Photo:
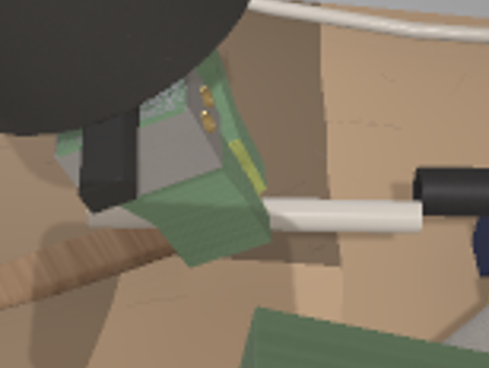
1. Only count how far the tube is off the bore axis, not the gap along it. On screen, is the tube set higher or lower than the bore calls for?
lower
